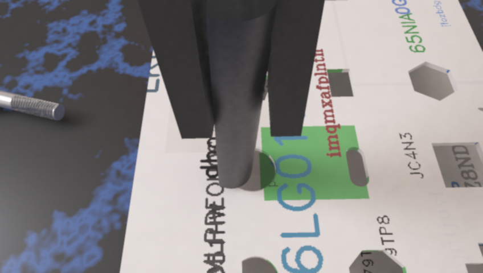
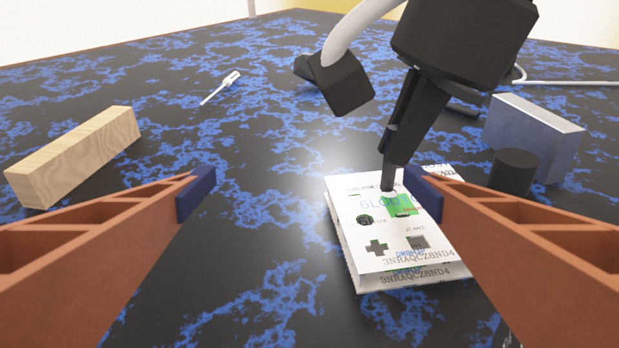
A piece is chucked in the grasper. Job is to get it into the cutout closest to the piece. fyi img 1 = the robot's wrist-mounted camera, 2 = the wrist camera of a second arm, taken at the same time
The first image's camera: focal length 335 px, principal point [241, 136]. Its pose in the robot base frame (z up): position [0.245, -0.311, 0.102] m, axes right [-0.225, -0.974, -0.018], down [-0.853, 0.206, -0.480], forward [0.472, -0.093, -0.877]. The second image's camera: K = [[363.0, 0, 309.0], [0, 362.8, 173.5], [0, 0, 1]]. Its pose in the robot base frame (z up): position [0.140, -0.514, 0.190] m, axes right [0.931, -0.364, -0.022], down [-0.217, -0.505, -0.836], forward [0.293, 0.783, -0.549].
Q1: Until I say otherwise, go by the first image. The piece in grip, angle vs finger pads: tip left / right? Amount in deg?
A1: left, 5°
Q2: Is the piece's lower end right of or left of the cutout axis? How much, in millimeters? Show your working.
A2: Tip at [231, 169], cutout at [252, 168]
Gap along the axis ≈ 0.4 mm
Pushed straight in, it lands at [231, 169]
Its miss has a component of 21.1 px left
Scale that way ≈ 3.71 px/mm
Offset = 21.1 / 3.71 = 5.7 mm
Answer: left, 5.7 mm
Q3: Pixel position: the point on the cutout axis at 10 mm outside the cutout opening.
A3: [252, 152]
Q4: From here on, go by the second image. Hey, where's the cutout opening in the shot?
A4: [389, 192]
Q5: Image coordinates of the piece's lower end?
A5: [386, 188]
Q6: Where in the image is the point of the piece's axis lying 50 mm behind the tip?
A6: [394, 133]
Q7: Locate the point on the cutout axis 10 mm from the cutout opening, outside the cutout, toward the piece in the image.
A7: [390, 182]
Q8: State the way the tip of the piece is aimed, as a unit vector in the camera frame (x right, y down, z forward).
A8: [0.02, 0.81, 0.59]
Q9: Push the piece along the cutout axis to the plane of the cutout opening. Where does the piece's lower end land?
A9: [386, 188]
